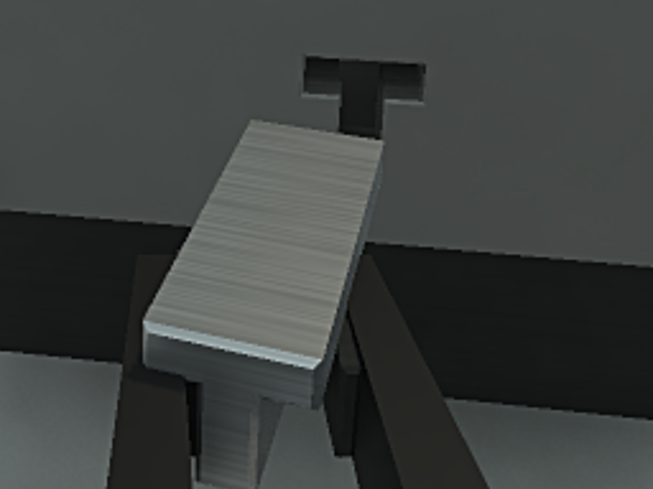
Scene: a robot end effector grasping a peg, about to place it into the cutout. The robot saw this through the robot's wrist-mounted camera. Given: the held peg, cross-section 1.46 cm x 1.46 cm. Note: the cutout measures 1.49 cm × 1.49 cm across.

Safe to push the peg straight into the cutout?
Not yet. Tilt the peg's tail end 10° to the right and 2° away from the viewer, pivoting on its tip. Move the peg 6 mm to the right and 1 mm away from the viewer. Then push it straight in.
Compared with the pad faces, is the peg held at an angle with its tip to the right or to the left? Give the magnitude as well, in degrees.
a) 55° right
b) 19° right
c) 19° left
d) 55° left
b
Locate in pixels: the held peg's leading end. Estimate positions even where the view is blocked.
x=314, y=187
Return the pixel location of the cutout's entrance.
x=361, y=115
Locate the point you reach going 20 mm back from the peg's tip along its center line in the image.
x=276, y=288
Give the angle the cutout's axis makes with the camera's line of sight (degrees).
27°
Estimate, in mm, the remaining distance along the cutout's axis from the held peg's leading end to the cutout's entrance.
20 mm
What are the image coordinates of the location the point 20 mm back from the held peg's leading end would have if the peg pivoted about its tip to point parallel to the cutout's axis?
x=313, y=297
